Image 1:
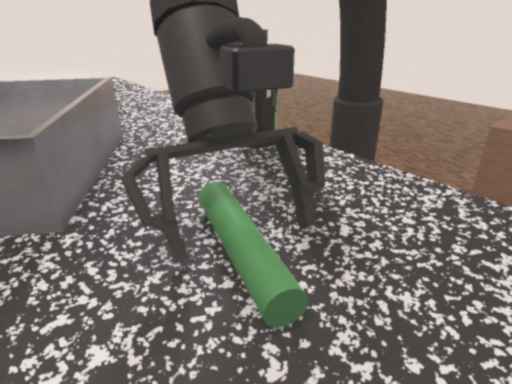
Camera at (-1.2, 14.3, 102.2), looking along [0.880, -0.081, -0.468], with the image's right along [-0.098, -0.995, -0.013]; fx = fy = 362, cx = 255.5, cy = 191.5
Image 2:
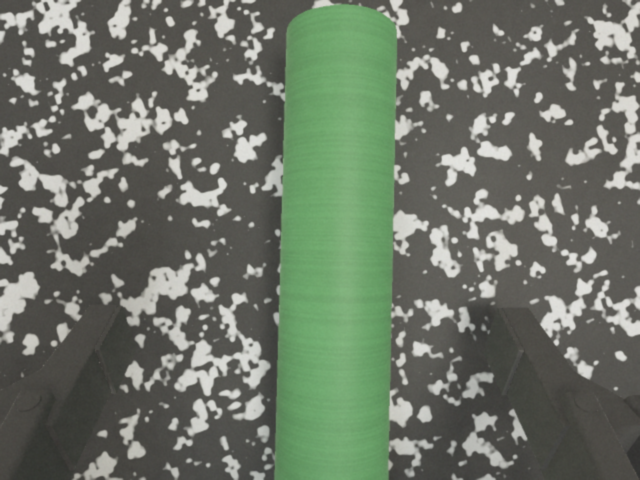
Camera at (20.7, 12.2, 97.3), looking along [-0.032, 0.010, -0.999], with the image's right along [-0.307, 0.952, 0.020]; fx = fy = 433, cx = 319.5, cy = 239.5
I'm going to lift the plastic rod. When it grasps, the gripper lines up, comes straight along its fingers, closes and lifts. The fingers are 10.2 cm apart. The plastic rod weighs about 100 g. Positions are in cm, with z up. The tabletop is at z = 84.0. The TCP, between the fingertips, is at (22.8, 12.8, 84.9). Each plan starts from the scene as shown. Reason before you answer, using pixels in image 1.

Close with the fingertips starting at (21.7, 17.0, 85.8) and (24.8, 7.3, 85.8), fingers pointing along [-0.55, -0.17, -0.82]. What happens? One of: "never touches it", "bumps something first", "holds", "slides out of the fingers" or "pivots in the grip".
Open fingertips: (194, 244) and (309, 215)
Their height above the table: 1.8 cm
Way in: clear.
The fingers overlap it by 2.1 cm from their tips.
Width at the pads: 2.9 cm
Once gripped, the pads press on it about 5° from head-on.
Weight: about 100 g
Center of mass: (241, 239)
The pads can hold that.
Answer: holds

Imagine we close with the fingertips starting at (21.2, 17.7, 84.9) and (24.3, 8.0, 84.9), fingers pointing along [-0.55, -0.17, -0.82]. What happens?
Open fingertips: (186, 257) and (303, 227)
Their height above the table: 0.9 cm
Way in: clear.
The fingers overlap it by 3.2 cm from their tips.
Width at the pads: 3.0 cm
Once gripped, the pads press on it head-on.
Weight: about 100 g
Center of mass: (241, 239)
The pads can hold that.
Answer: It's held firmly, and lifts cleanly.

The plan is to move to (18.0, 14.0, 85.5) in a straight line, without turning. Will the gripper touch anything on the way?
Path of the gripper's tip: (248, 241) to (236, 276)
Height above the table: 0.9 cm to 1.5 cm
Nothing is in the way.
Answer: No

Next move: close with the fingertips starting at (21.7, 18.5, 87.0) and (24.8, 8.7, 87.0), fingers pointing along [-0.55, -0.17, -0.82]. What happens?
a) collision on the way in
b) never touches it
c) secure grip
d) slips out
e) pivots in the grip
Open fingertips: (173, 232) and (294, 204)
Their height above the table: 3.0 cm
Way in: clear.
The fingers overlap it by 0.6 cm from their tips.
They meet a corner or a slope.
That's too steep for friction to hold.
Answer: d

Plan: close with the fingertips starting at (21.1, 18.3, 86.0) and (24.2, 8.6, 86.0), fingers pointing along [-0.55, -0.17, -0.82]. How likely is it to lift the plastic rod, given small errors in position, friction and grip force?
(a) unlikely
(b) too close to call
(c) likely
Open fingertips: (176, 248) and (297, 217)
Their height above the table: 2.0 cm
Way in: clear.
The fingers overlap it by 1.8 cm from their tips.
Width at the pads: 2.9 cm
Once gripped, the pads press on it about 5° from head-on.
Weight: about 100 g
Center of mass: (241, 239)
The pads can hold that.
Answer: c

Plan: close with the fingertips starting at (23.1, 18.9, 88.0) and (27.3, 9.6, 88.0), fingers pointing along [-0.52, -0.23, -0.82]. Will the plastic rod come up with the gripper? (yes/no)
Open fingertips: (167, 211) and (279, 181)
Their height above the table: 4.0 cm
Way in: clear.
Between the pads: nothing. They close 0.6 cm short of it.
Answer: no

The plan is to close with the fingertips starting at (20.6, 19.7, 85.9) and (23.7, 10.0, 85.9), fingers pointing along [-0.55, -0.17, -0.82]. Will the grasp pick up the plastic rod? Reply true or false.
Open fingertips: (155, 254) and (280, 223)
Their height above the table: 1.9 cm
Way in: clear.
The fingers overlap it by 2.0 cm from their tips.
Width at the pads: 2.9 cm
Once gripped, the pads press on it head-on.
Weight: about 100 g
Center of mass: (241, 239)
The pads can hold that.
Answer: true
